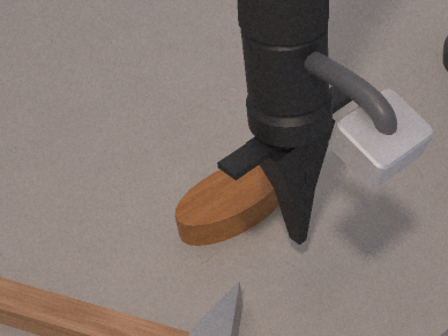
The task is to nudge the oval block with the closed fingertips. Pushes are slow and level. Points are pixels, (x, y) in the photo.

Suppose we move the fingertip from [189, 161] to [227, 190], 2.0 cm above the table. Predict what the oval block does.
It slides along with almost no turn.
